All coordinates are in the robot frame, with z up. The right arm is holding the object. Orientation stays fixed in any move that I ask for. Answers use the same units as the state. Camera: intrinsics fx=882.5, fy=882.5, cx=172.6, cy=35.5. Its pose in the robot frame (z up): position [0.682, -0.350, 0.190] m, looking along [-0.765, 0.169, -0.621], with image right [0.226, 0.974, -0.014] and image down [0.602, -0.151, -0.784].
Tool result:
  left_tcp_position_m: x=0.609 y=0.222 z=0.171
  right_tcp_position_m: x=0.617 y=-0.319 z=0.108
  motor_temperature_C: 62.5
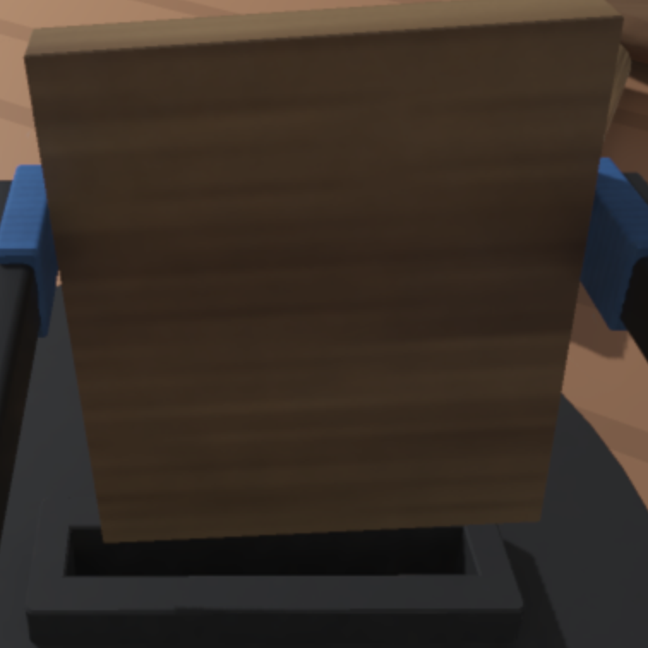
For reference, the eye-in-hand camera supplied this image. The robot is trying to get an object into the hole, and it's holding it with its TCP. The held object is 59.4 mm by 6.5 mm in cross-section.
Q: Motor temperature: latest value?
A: 62.5 C
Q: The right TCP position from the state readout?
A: x=0.617 y=-0.319 z=0.108
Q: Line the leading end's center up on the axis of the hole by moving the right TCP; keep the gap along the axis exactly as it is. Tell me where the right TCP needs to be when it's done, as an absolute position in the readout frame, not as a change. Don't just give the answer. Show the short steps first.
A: Now at x=0.617 y=-0.319 z=0.108
Move by x=-0.004 y=-0.005 z=-0.001
x: 0.617 - 0.004 = 0.613
y: -0.319 - 0.005 = -0.324
z: 0.108 - 0.001 = 0.107
Answer: x=0.613 y=-0.324 z=0.107
